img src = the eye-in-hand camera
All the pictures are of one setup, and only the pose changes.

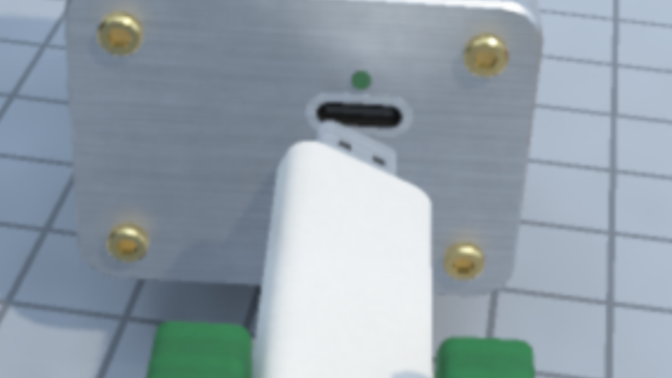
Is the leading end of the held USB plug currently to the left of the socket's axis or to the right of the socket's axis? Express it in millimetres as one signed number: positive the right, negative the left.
-0.1
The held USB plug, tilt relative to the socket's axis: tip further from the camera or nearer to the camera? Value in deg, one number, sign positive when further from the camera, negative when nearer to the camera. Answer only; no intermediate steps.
0
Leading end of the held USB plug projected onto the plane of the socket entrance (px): x=358, y=115

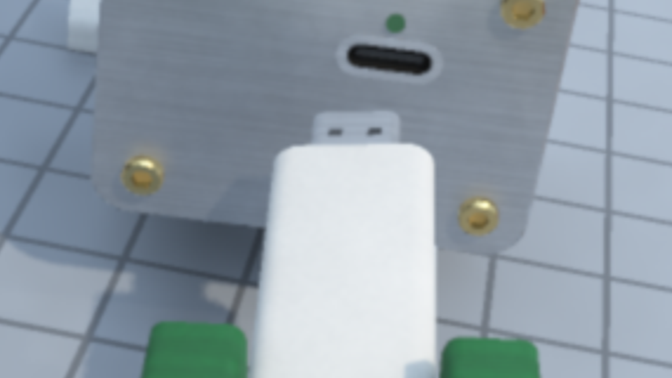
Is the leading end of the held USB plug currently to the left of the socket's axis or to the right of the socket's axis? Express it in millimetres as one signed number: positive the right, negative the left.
-3.0
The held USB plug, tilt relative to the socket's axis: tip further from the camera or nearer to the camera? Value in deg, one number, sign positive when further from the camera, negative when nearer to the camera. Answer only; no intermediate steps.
-5
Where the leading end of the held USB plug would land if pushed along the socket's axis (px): x=359, y=79

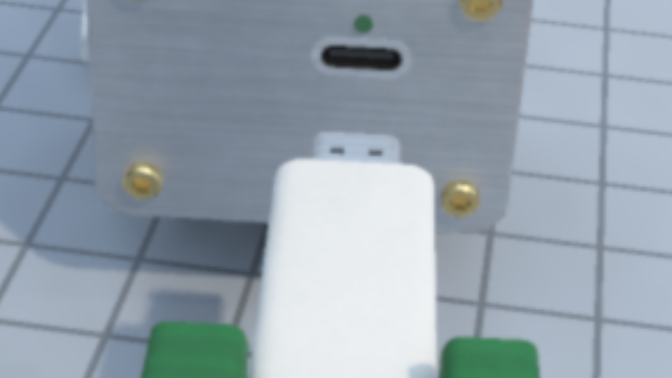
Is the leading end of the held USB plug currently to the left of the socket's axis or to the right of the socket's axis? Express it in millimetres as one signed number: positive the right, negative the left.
0.0
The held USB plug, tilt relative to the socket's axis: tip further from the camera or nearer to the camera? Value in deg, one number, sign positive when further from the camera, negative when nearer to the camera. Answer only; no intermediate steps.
0
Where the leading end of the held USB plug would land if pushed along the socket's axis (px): x=361, y=57

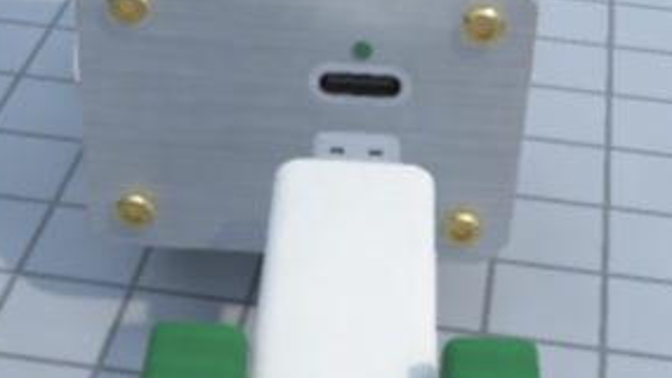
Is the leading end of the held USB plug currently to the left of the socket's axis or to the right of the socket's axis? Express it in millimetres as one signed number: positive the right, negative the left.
0.0
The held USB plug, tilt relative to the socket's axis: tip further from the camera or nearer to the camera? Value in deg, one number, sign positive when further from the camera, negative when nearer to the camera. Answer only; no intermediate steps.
0
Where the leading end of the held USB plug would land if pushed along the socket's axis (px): x=360, y=84

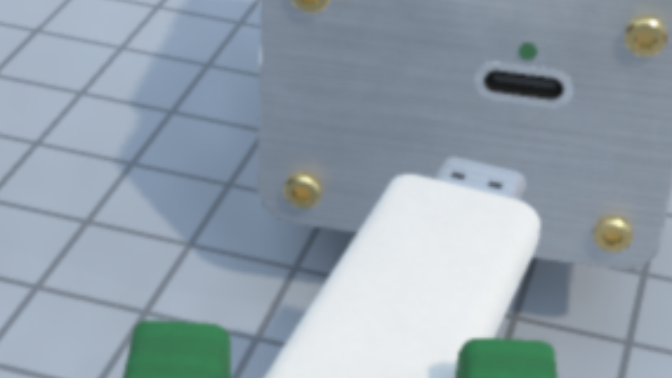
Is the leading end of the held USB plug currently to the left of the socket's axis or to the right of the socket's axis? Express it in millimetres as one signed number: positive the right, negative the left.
-2.3
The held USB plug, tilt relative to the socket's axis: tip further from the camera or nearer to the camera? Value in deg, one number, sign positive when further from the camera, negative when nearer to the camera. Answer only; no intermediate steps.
1
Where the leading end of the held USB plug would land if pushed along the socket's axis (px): x=502, y=77

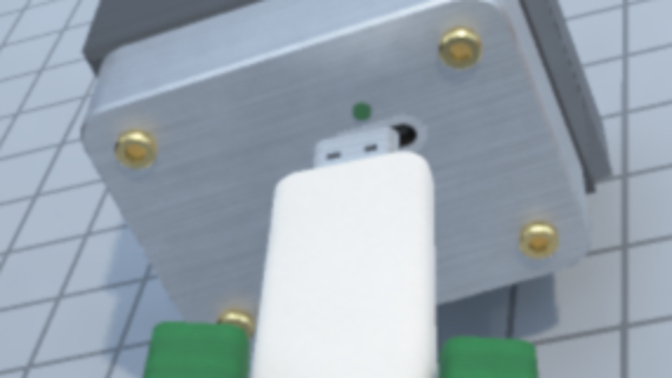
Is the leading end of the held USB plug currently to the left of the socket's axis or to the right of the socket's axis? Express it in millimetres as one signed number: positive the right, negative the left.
-2.0
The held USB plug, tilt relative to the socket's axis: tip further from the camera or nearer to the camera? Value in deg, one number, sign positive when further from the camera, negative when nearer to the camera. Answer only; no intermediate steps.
0
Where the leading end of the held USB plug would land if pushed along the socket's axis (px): x=359, y=99

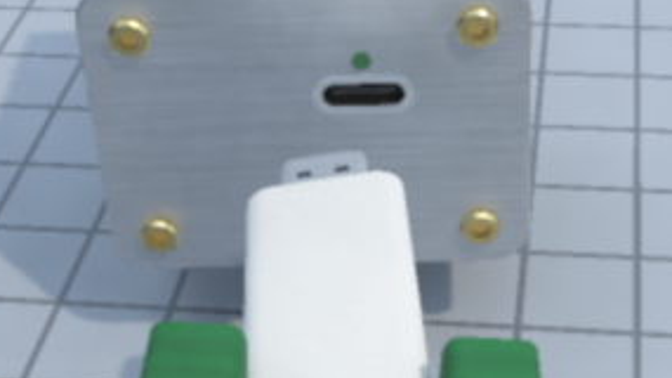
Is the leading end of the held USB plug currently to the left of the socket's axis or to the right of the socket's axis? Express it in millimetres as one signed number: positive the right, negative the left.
-3.5
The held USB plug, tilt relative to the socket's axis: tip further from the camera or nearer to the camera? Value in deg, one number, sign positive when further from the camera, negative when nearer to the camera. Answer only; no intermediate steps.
5
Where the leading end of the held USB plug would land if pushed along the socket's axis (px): x=329, y=96

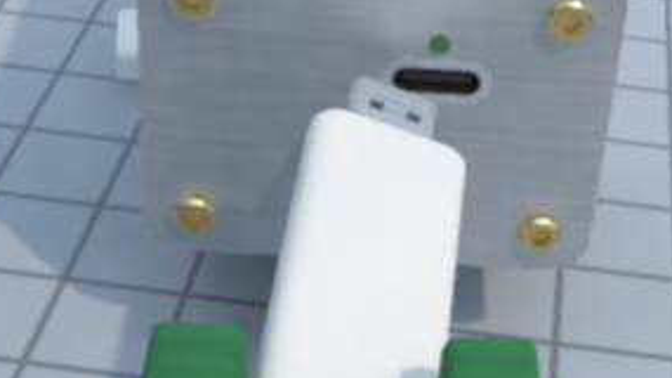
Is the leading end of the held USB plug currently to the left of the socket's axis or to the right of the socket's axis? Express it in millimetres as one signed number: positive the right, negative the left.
-4.0
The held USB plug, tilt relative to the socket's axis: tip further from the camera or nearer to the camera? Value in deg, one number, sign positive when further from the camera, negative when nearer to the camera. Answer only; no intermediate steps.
-10
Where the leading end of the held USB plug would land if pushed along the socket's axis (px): x=394, y=74
